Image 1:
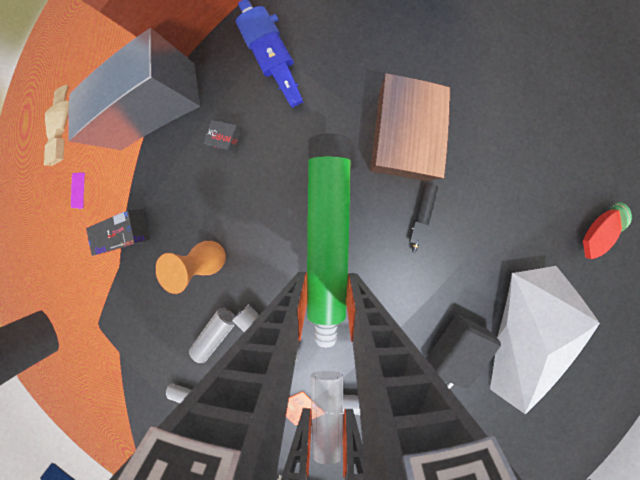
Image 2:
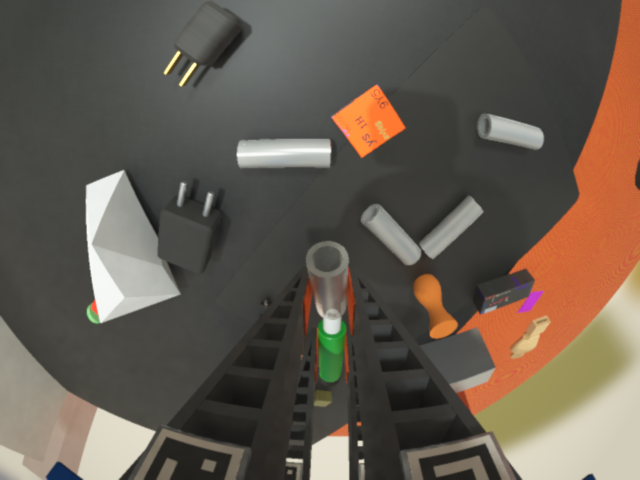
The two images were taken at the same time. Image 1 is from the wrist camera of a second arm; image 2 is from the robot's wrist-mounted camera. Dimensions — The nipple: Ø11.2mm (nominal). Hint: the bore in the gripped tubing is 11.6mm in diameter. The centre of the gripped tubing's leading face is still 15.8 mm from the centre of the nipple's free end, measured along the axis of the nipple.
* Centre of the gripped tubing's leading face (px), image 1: (326,375)
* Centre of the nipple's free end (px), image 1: (325,342)
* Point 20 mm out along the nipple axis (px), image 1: (324,374)
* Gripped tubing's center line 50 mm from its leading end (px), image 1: (327,454)
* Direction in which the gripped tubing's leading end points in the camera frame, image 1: [-0.02, -0.97, 0.22]
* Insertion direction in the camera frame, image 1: [0.02, -1.00, -0.10]
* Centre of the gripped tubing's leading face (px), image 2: (331,305)
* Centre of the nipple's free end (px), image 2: (332,314)
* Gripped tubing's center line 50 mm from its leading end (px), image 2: (327,260)
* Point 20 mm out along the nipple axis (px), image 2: (333,292)
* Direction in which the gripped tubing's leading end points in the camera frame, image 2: [0.07, 0.59, 0.80]
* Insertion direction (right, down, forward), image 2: [0.01, 0.82, 0.58]
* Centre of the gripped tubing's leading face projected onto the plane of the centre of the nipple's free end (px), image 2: (330,322)
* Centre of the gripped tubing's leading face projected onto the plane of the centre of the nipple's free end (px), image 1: (327,349)
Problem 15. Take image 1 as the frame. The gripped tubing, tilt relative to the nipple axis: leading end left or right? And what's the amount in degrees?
Left, 2.8 degrees
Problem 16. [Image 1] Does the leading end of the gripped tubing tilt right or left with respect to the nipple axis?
Left
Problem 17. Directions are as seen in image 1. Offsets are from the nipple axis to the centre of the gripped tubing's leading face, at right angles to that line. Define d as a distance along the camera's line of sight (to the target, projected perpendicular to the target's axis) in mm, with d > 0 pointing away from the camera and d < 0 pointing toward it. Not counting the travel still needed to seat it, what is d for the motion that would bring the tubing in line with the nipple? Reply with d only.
6
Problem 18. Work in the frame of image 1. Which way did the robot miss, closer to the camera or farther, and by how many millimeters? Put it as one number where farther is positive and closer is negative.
-6 mm
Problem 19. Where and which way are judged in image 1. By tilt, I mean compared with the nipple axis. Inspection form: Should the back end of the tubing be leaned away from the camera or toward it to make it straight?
The back end should be leaned 18.4° away from the camera.
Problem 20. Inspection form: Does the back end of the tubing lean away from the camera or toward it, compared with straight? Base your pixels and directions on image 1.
The back end leans 18.4° toward the camera.
